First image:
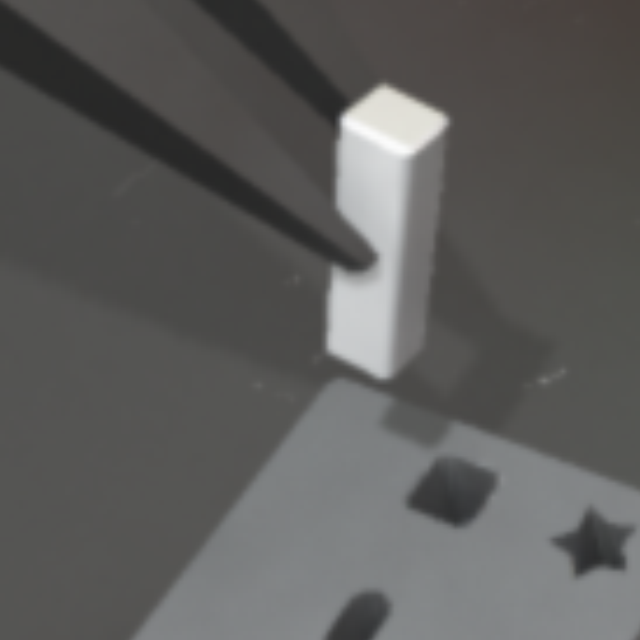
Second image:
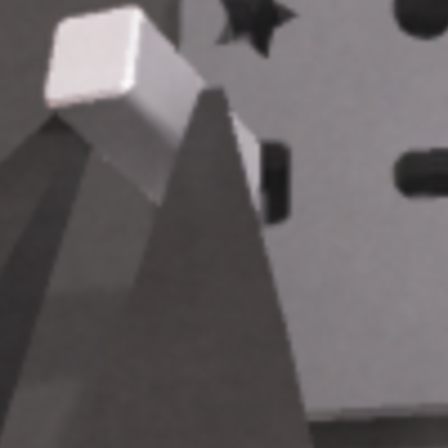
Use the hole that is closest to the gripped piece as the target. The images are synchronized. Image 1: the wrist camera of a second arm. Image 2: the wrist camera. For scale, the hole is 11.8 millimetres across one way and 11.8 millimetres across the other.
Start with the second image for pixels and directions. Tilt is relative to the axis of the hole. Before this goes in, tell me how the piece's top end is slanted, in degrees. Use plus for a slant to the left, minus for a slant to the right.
+16°
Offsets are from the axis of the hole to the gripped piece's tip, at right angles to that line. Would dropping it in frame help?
No
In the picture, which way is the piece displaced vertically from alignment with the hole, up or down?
Down
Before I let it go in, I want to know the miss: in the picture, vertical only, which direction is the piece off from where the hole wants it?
Down
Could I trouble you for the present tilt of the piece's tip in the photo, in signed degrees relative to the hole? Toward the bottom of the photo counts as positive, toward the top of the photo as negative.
+10°
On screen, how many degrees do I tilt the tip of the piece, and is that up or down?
10°, up
